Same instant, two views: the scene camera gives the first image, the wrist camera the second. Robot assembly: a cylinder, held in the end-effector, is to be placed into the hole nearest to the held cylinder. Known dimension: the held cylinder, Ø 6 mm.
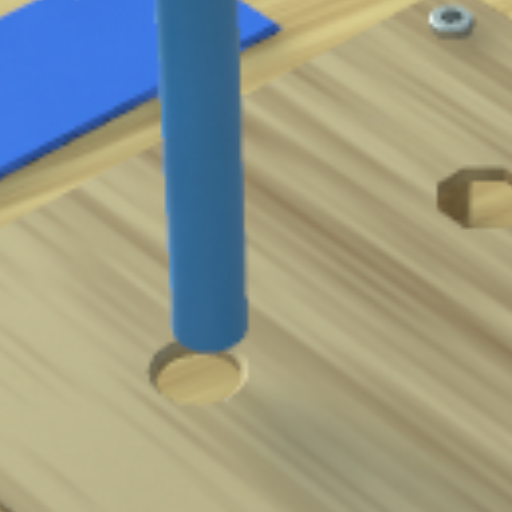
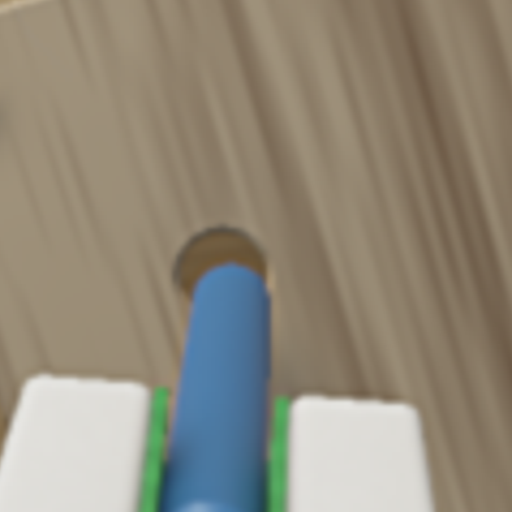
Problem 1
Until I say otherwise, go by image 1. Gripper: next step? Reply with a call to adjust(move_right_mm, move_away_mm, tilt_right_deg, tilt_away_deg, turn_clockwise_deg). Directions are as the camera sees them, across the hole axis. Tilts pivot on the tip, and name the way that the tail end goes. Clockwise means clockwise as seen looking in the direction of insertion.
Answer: adjust(-1.0, 0.5, 0, 0, 0)
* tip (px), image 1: (210, 334)
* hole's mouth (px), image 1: (198, 370)
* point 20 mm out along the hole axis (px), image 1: (191, 175)
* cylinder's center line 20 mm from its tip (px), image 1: (202, 134)
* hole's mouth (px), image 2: (223, 276)
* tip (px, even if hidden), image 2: (232, 300)
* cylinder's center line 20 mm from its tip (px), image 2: (225, 375)
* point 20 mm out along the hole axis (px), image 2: (216, 346)
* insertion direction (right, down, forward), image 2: [0.05, -0.25, 0.97]
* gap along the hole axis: 4 mm
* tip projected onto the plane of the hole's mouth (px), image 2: (233, 286)
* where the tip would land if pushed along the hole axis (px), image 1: (211, 373)
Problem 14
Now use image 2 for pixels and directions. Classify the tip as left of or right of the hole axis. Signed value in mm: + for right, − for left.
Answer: 1
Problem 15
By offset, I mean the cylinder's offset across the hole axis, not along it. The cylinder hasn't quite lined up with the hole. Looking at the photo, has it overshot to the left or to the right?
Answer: It has overshot to the right.
